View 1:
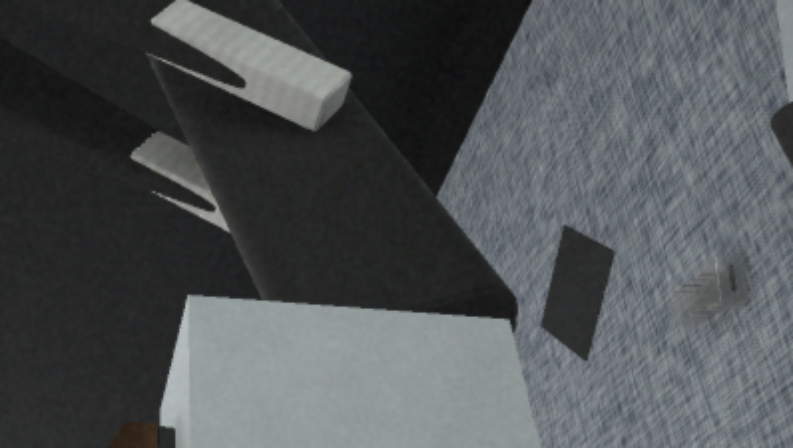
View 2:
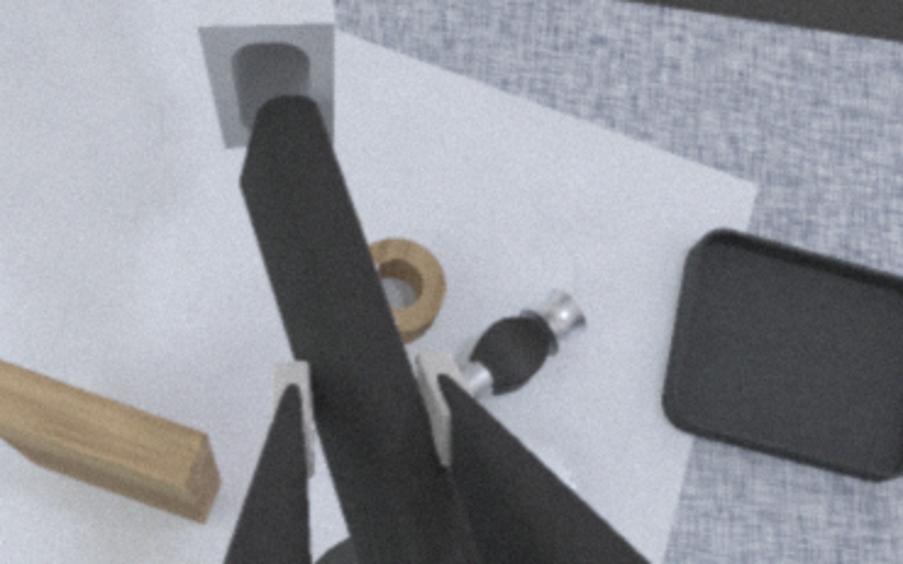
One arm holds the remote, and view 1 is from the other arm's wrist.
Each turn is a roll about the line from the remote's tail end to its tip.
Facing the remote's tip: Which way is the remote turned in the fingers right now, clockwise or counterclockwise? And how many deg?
counterclockwise, 17°

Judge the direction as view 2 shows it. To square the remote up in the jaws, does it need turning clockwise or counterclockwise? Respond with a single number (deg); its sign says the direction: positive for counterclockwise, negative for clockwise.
17

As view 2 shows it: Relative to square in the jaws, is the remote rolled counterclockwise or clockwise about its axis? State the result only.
clockwise
